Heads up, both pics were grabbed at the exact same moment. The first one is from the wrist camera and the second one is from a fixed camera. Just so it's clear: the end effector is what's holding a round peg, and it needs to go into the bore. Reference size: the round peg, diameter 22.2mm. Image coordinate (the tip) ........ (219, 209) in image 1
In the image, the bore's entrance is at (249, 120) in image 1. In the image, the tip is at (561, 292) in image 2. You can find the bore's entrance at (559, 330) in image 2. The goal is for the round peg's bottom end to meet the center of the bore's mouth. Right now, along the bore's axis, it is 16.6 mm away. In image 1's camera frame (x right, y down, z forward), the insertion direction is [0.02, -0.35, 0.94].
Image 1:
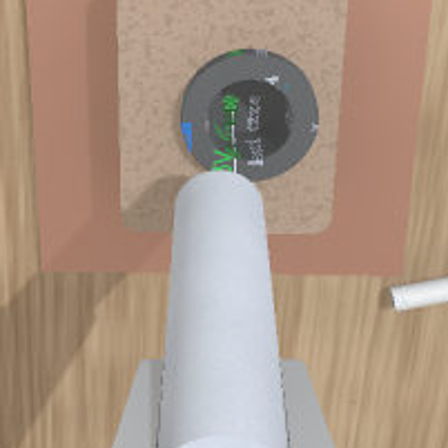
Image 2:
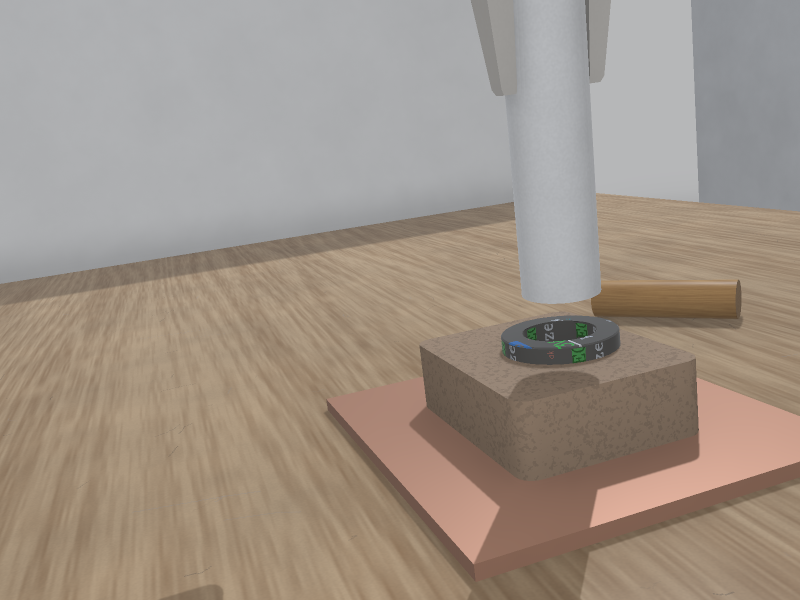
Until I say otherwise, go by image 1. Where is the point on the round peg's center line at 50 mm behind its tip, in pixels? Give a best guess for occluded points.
(221, 341)

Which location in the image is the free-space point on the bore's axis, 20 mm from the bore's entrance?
(254, 153)

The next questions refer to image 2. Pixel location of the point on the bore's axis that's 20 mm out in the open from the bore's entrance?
(554, 267)

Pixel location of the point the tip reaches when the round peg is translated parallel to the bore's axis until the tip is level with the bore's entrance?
(565, 348)

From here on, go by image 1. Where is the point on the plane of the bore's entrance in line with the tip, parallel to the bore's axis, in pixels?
(217, 179)

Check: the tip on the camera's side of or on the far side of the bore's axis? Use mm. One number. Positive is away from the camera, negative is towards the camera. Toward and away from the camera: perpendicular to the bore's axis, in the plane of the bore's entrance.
16.1

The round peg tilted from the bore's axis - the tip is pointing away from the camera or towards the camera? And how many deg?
towards, 3 degrees

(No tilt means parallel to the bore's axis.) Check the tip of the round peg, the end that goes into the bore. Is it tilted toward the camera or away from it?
Toward the camera

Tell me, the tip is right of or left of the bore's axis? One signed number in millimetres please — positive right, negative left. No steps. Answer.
-10.1

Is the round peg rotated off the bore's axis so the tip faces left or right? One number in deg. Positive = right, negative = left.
1

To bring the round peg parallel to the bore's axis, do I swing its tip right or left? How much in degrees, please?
left, 1 degree
